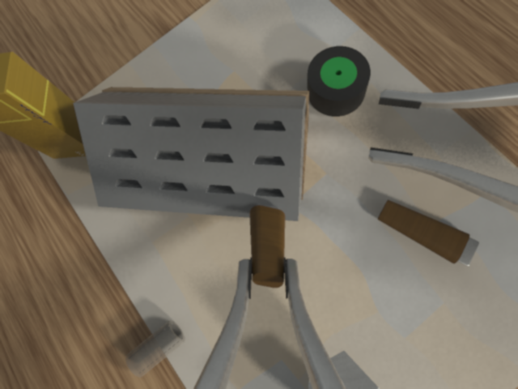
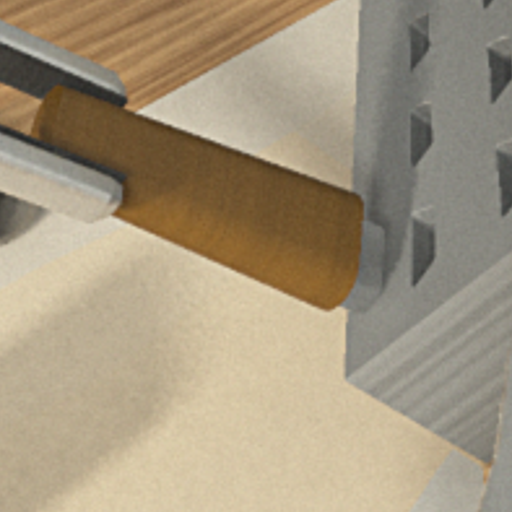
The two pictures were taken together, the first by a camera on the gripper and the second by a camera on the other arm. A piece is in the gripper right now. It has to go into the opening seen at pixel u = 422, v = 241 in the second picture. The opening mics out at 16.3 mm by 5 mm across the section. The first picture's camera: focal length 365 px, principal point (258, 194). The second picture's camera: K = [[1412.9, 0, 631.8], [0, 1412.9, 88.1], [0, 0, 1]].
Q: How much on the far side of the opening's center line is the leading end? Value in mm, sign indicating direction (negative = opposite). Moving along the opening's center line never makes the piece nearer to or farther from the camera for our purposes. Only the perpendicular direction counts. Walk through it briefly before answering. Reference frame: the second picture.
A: The second picture: leading end at (374, 265), opening at (422, 241)
The first picture: leading end at (267, 208), opening at (269, 192)
Let g be the gap along the axis, d the offset away from the second picture's camera, and s the offset downward in the second picture
s ≈ 7.0 mm
In the second picture it looks 3.9 mm out along the axis: 0.88 g + 0.47 d - 0.01 s = 3.9
In the first picture it looks 1.7 mm across the axis (right is positive): -0.65 d + 0.76 s = 1.7
Solving: g = 1.5 mm, d = 5.6 mm
Final answer: 5.6

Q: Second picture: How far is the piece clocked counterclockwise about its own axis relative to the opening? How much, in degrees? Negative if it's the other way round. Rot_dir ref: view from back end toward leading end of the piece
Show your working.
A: Across its leading end, its midline runs from (371, 307) to (377, 224)
Matched to the opening, that would run from (379, 301) to (370, 230)
So it's rolled about 15° clockwise
Final answer: -15

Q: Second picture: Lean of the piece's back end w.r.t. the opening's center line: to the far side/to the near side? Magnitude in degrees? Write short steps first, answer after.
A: If it were straight, the piece would be seen about 63° from end-on
It's seen about 59° from end-on
Its back end leans 63 - 59 = 4° to the near side, so its leading end points to the far side
Final answer: near side, 4°

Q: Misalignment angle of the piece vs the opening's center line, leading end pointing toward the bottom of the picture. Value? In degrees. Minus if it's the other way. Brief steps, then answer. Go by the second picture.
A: Leading end at (374, 265)
50 mm back along its center line: (71, 142)
If it were straight, that would be at (98, 84)
The difference has a component of 61.8 px toward the bottom of the picture
At about 7.67 px/mm, that's 61.8 / 7.67 = 8.1 mm
Its back end leans asin(8.1 / 50) = 9° that way, so its leading end points toward the top of the picture
Final answer: -9

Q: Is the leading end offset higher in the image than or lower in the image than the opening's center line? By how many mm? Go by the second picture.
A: lower, 7.0 mm

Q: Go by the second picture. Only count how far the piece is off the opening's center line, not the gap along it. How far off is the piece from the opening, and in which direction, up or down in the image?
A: 7.0 mm down
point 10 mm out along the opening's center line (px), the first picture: (266, 201)
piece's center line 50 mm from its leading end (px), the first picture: (268, 273)
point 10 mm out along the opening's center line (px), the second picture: (373, 207)
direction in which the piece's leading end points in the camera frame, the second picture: [0.69, 0.40, 0.60]
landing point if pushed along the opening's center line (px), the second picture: (382, 269)
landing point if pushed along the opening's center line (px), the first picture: (267, 206)
